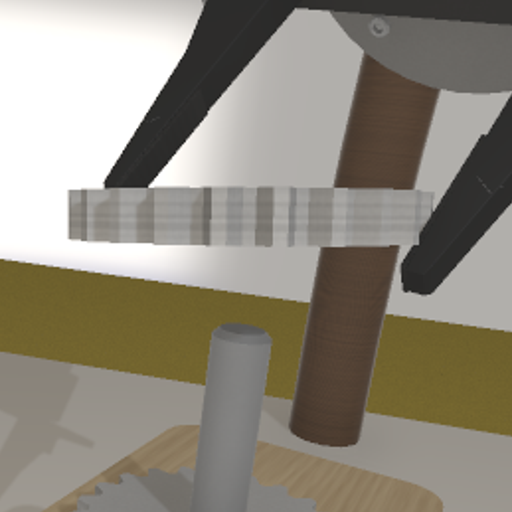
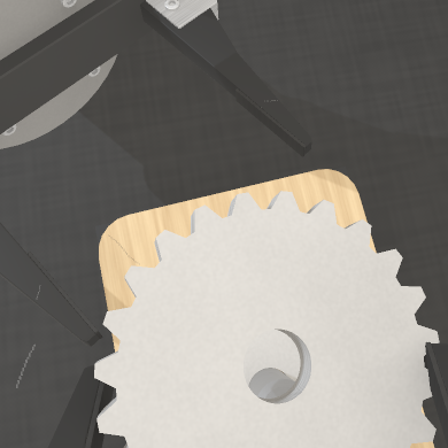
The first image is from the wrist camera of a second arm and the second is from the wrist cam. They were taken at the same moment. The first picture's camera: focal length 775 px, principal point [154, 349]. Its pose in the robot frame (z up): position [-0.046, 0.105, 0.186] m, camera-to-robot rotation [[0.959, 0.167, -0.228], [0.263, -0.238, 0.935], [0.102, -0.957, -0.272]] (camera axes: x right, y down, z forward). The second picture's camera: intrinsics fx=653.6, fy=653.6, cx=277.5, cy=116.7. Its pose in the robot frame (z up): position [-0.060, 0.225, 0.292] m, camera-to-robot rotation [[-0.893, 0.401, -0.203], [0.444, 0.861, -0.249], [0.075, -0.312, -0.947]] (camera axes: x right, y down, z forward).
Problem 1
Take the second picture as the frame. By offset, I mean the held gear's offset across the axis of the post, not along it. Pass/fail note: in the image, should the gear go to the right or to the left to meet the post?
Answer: To the right

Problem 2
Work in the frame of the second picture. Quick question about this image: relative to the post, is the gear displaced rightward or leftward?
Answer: It's displaced leftward.

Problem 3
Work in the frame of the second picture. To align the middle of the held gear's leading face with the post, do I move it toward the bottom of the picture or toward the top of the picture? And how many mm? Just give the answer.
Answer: down, 9.3 mm

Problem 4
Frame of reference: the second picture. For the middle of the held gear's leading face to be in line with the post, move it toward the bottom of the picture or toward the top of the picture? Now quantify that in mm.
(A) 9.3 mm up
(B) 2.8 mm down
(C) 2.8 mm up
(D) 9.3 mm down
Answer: D

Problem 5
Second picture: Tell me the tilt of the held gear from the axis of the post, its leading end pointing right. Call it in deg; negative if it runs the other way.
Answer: -7.9
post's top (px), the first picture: [242, 329]
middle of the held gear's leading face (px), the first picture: [244, 239]
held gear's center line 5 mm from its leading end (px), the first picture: [245, 208]
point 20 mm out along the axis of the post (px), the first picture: [258, 219]
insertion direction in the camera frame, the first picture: [-0.10, 0.96, 0.27]
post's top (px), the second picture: [283, 409]
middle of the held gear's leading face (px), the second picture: [268, 363]
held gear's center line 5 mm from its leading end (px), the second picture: [274, 364]
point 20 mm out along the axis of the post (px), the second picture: [293, 422]
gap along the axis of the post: 17.5 mm
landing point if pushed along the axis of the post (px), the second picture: [263, 359]
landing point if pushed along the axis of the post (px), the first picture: [230, 341]

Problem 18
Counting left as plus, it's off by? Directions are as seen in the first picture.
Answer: 1.8 mm

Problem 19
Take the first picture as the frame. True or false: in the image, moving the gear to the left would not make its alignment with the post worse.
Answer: False
